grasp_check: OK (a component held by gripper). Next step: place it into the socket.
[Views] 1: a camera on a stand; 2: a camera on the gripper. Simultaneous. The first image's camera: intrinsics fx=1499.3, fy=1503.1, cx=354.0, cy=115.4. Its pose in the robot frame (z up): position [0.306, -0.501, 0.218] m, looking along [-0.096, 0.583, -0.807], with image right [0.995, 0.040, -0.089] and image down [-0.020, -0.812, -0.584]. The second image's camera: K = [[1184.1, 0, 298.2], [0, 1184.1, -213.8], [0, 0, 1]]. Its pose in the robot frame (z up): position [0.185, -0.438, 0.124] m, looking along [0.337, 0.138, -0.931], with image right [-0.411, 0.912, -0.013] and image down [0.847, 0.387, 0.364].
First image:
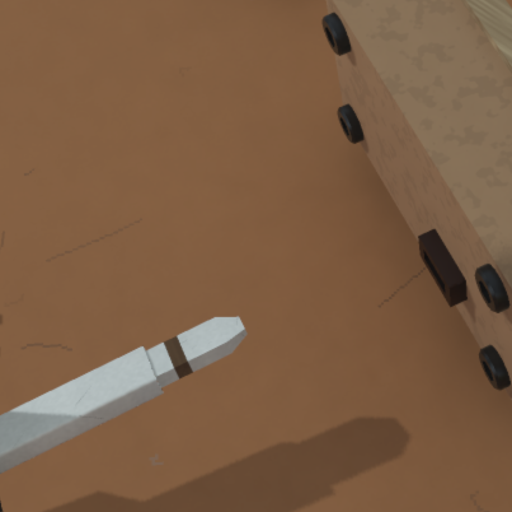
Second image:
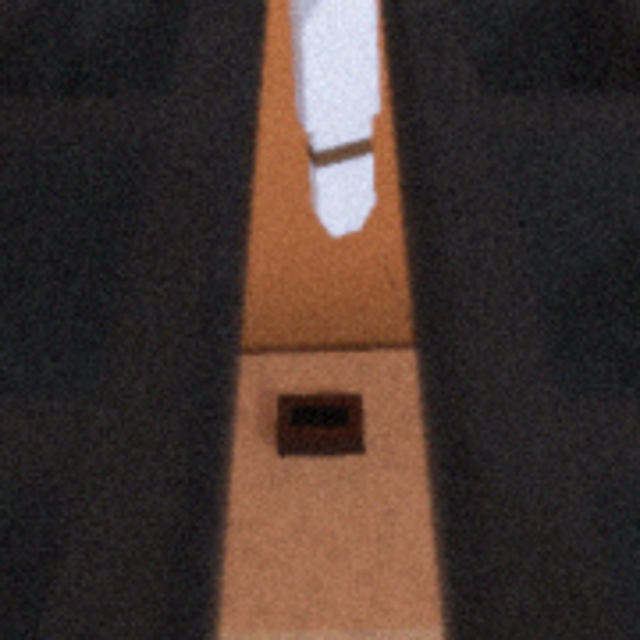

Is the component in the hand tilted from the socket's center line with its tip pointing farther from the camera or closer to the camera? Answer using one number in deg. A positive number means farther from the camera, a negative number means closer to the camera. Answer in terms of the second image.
-3
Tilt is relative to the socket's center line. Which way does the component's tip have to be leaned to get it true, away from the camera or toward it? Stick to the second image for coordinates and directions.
Away
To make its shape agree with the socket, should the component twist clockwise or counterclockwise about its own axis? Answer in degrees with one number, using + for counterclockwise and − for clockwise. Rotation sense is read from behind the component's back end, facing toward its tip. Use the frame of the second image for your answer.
-21
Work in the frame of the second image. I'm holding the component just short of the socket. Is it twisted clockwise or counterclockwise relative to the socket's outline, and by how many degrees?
Counterclockwise, 21 degrees.
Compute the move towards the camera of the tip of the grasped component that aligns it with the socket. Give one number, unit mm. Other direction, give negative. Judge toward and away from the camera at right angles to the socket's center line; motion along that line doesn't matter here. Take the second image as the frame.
-2
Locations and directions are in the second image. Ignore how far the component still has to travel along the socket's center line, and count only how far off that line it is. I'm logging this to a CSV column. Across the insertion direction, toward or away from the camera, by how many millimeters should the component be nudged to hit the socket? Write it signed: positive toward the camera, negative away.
-2
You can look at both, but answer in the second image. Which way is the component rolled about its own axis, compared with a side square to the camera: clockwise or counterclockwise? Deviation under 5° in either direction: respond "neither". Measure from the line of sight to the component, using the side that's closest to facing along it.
Counterclockwise
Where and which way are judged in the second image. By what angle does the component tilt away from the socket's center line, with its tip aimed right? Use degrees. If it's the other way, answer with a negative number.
0
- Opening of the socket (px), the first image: (434, 271)
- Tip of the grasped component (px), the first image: (243, 325)
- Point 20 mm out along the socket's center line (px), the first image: (315, 326)
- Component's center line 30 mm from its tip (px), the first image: (57, 416)
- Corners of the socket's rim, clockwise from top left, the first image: (423, 249), (444, 284), (445, 294), (424, 258)
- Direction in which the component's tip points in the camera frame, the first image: [0.90, -0.42, 0.14]
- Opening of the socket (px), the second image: (319, 415)
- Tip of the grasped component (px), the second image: (344, 230)
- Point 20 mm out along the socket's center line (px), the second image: (311, 286)
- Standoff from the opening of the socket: 30 mm
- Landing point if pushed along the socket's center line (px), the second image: (355, 429)
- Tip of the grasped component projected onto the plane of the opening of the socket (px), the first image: (421, 243)
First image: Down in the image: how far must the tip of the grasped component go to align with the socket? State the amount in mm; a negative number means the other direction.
5
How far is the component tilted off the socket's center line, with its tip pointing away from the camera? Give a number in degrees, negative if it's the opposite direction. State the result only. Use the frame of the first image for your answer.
-3
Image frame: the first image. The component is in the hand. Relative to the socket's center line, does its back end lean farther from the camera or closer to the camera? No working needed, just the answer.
Farther
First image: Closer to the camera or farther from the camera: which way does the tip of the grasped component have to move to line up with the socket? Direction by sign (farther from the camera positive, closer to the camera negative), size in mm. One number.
0
